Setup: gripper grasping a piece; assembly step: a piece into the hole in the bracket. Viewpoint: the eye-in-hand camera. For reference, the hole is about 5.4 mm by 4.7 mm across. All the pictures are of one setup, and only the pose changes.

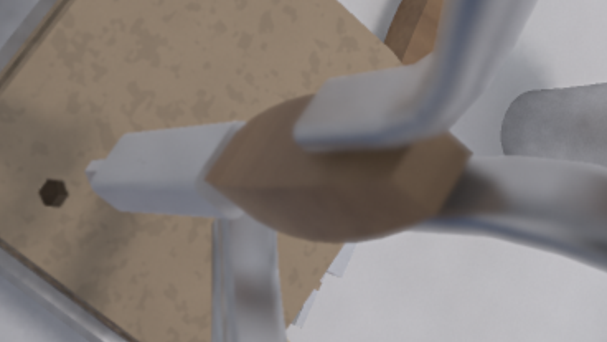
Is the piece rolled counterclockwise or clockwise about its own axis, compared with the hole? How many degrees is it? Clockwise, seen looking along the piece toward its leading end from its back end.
counterclockwise, 1.0°
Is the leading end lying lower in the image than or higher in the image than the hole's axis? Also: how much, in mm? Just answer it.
higher, 3.6 mm
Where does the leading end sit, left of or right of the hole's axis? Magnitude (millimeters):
right, 5.7 mm
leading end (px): x=97, y=172
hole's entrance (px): x=53, y=193
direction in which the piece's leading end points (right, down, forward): [-0.43, 0.00, 0.90]
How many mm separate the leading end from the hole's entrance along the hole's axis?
Unclear from nearly end-on: roughly 0 to 16 mm. A look from the side would help.

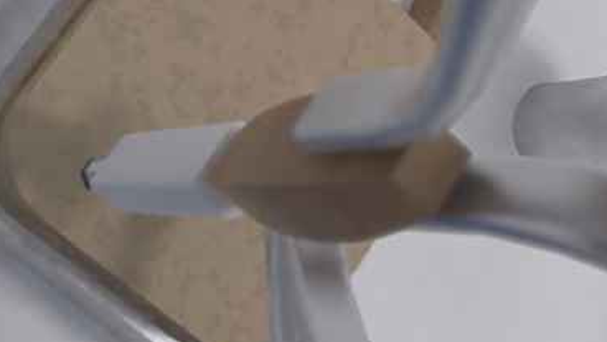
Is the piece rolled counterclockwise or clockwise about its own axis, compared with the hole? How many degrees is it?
0.0°
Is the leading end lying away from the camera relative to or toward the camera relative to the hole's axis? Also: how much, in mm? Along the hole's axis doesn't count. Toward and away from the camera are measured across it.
away, 0.2 mm
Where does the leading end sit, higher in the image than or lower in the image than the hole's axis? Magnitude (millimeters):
higher, 0.3 mm
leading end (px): x=97, y=173
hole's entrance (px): x=96, y=175
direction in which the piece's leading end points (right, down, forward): [-0.43, 0.00, 0.90]
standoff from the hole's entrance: 0.2 mm

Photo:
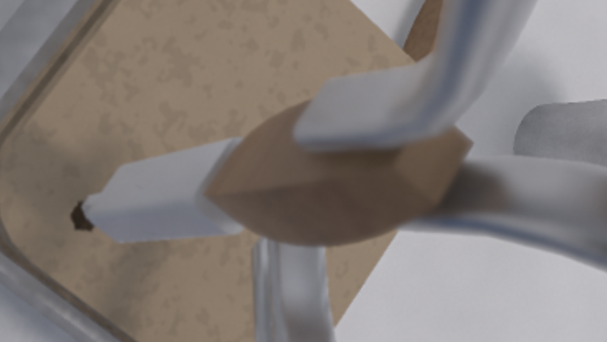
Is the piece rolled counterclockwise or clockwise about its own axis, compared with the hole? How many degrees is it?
0.0°
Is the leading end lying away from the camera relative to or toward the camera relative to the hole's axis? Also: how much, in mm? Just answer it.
away, 1.2 mm
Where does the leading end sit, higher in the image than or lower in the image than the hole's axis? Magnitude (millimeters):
higher, 1.6 mm
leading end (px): x=94, y=208
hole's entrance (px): x=85, y=216
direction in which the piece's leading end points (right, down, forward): [-0.43, 0.07, 0.90]
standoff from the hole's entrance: 0.3 mm

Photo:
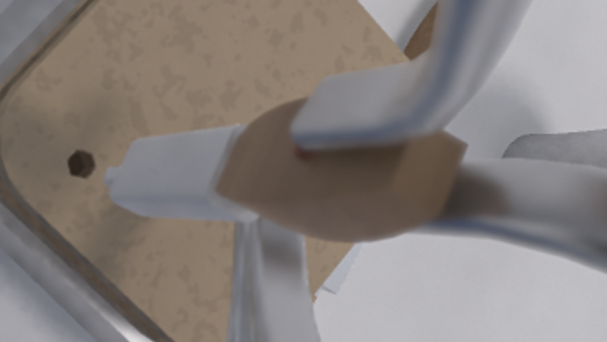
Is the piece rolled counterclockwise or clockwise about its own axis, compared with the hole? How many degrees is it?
counterclockwise, 17.8°
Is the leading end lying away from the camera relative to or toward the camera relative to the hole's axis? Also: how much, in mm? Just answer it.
away, 2.8 mm
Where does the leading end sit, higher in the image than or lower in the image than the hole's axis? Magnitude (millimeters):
lower, 2.7 mm
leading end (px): x=115, y=178
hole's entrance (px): x=81, y=164
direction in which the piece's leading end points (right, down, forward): [-0.40, 0.01, 0.92]
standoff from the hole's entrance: 10.5 mm

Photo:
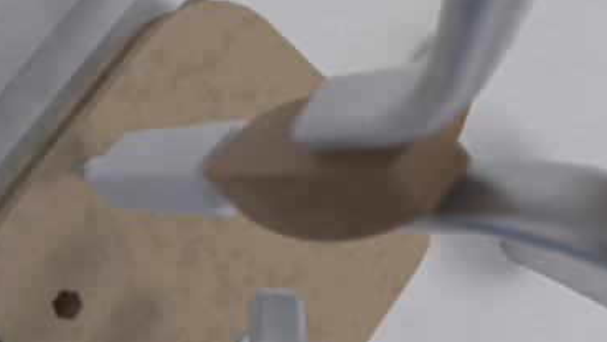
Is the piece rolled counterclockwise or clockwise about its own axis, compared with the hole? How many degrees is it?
clockwise, 4.9°
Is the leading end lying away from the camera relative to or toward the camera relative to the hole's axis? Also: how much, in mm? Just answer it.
away, 1.3 mm
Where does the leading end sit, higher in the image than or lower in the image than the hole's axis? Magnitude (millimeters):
higher, 23.1 mm
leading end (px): x=94, y=170
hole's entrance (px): x=67, y=305
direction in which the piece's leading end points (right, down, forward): [-0.43, 0.00, 0.90]
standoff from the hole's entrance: 0.2 mm

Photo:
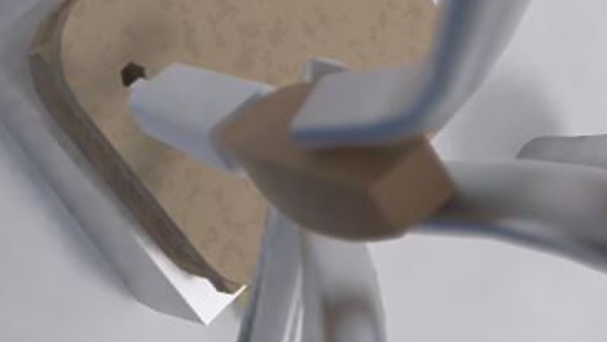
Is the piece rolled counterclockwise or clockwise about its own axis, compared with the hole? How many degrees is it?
clockwise, 1.3°
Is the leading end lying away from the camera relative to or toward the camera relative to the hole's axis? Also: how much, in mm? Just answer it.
toward, 5.9 mm
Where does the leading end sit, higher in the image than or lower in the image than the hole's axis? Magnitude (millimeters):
lower, 2.9 mm
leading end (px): x=141, y=91
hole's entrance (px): x=133, y=76
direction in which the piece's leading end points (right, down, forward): [-0.34, -0.16, 0.93]
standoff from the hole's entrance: 18.2 mm

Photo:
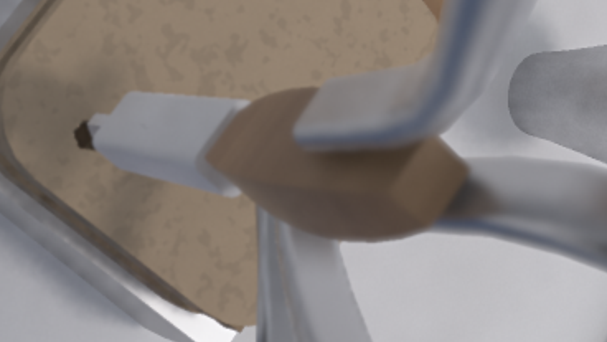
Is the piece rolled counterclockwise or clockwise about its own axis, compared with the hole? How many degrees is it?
0.0°
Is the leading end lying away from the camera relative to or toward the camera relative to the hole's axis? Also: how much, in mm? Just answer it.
away, 1.4 mm
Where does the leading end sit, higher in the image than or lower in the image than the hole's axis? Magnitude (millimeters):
higher, 1.6 mm
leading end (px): x=99, y=125
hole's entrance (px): x=88, y=135
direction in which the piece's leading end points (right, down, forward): [-0.42, -0.09, 0.90]
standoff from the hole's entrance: 2.1 mm
